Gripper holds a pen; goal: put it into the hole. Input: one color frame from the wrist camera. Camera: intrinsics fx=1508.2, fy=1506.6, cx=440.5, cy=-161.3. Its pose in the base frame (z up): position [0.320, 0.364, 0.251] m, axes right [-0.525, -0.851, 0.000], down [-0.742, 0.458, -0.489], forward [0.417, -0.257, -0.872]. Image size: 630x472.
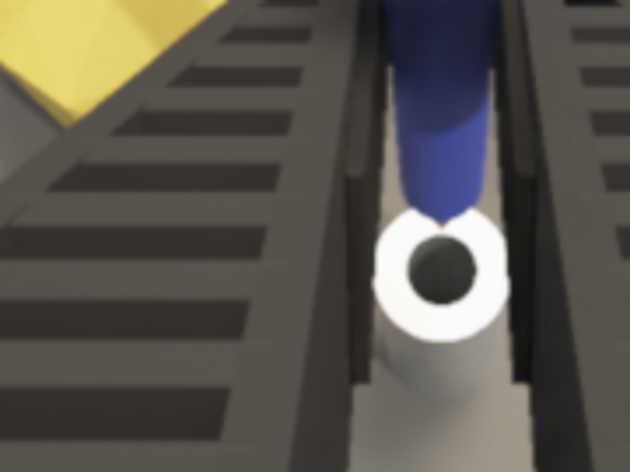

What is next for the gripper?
It's lined up and straight, so push it straight in.

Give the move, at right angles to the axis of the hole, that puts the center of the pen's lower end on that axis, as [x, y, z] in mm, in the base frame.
[0.0, 0.0, 0.0]

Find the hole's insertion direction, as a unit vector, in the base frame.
[0.00, 0.00, -1.00]

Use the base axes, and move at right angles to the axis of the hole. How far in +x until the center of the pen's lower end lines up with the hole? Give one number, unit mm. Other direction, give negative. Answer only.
0.0

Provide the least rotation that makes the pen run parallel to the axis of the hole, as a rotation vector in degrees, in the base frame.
[0, 0, 0]

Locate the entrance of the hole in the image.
(441, 269)

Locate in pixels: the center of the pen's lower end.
(441, 227)

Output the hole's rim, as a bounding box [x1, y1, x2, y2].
[404, 232, 479, 307]

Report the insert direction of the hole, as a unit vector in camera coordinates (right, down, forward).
[0.00, 0.49, 0.87]

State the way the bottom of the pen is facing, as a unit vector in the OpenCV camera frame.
[0.00, 0.49, 0.87]

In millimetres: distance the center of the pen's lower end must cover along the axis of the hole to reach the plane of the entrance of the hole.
Hard to tell when looking along the axis: probably 17 to 38 mm. A look from the side would settle it.

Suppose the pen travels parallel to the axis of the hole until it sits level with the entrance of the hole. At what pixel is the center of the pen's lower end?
(441, 269)
